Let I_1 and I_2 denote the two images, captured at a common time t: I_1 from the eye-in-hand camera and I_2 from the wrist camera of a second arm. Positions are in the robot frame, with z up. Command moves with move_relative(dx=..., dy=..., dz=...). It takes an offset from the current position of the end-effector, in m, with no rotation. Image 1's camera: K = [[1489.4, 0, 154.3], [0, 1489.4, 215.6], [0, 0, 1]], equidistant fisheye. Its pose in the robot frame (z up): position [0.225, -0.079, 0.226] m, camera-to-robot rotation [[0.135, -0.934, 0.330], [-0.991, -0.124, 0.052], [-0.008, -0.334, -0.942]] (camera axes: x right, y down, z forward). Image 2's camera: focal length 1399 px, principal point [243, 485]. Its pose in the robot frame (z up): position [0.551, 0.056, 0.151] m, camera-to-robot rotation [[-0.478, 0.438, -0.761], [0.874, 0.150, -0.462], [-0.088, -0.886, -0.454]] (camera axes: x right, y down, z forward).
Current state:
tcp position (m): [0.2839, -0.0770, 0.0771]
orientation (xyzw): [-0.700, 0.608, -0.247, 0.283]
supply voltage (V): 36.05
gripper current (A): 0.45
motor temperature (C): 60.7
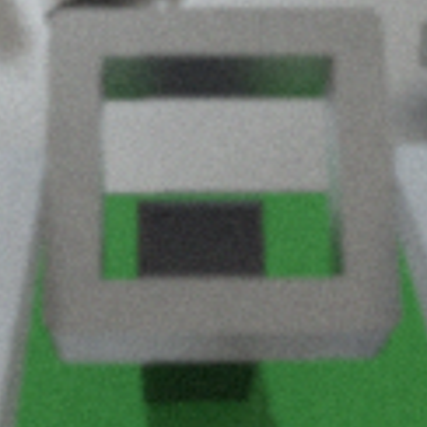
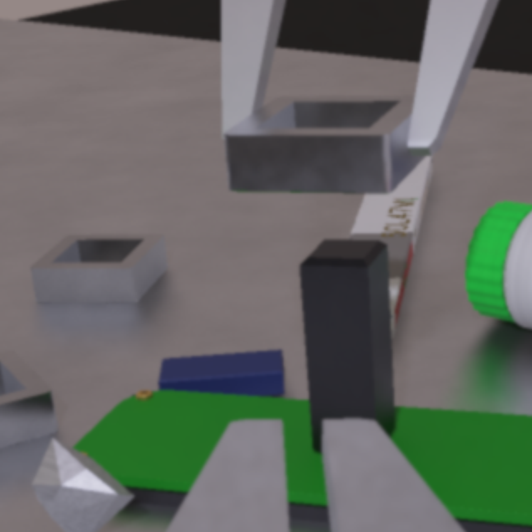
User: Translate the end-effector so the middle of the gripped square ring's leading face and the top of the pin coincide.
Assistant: move_relative(dx=-0.0007, dy=0.0012, dz=-0.0177)

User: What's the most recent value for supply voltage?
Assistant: 36.05 V
